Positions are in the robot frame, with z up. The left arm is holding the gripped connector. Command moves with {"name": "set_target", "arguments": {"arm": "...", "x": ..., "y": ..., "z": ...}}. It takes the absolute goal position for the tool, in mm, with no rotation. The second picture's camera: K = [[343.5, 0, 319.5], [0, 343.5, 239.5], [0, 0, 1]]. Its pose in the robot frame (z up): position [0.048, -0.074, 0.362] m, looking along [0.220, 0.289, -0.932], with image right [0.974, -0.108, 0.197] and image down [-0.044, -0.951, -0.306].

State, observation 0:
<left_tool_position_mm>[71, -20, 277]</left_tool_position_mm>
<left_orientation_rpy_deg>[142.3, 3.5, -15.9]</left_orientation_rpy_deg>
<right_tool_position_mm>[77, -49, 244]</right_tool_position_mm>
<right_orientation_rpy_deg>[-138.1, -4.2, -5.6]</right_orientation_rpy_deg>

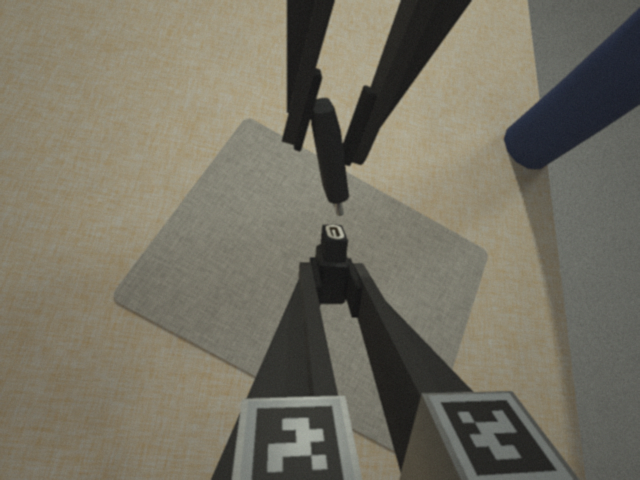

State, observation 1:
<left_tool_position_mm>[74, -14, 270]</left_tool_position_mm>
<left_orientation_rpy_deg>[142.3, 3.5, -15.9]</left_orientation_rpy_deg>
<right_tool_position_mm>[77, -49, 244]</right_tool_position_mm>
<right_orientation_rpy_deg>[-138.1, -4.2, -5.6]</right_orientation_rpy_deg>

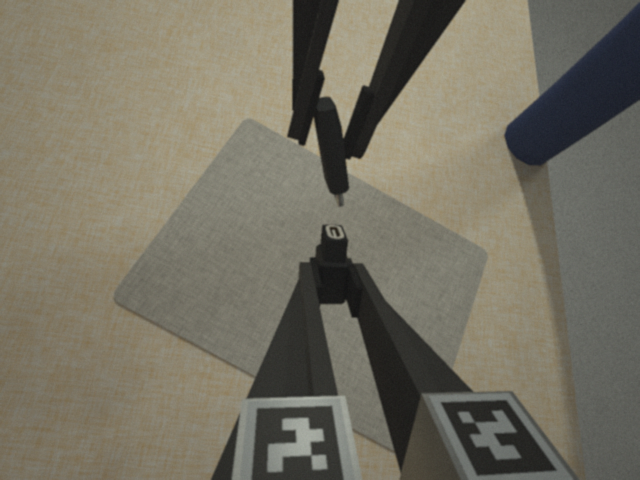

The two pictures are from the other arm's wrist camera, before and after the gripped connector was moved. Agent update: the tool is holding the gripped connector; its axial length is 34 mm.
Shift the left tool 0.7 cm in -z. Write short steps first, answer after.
Now at [74, -14, 270]
Move by [0, 0, -7]
x: 74 + 0 = 74
y: -14 + 0 = -14
z: 270 - 7 = 263
Final answer: {"name": "set_target", "arguments": {"arm": "left", "x": 74, "y": -14, "z": 263}}
